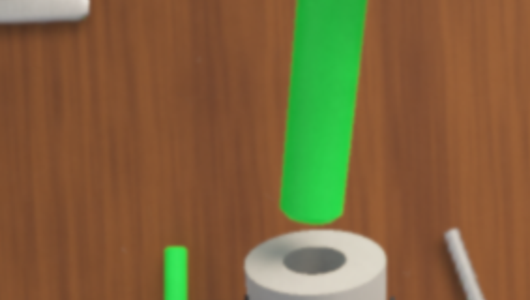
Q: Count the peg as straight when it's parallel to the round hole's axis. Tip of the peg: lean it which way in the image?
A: Right
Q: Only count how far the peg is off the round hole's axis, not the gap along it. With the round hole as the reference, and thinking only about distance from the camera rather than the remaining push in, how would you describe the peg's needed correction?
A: Closer to the camera
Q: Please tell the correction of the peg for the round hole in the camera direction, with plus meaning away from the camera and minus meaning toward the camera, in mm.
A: -1.3 mm
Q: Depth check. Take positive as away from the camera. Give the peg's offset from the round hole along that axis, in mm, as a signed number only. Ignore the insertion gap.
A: +1.3
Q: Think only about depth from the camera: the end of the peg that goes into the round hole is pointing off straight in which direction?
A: Toward the camera
